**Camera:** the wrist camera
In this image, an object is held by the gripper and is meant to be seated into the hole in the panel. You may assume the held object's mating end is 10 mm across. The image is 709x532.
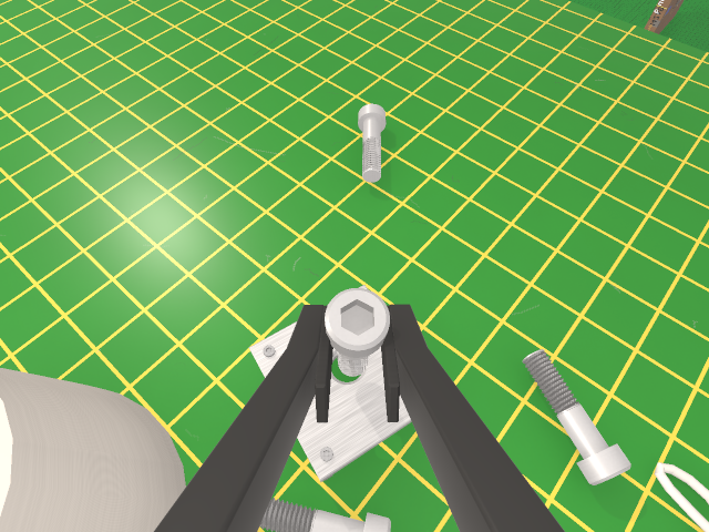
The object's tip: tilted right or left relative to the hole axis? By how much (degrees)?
2 degrees left
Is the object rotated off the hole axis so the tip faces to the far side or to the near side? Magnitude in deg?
9 degrees to the far side
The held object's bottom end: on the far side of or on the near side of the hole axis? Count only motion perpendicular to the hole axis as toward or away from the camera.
Near side
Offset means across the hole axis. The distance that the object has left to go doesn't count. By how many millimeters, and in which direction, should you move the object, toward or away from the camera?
2 mm away from the camera
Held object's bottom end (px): [352, 362]
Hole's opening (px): [347, 365]
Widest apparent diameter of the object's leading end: 29 px
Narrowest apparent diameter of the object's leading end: 29 px
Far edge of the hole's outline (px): [346, 349]
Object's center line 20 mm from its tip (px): [354, 346]
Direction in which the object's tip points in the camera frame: [-0.03, 0.41, 0.91]
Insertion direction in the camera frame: [0.01, 0.54, 0.84]
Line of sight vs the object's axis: 13 degrees
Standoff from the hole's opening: 0.9 cm
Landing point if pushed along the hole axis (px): [352, 371]
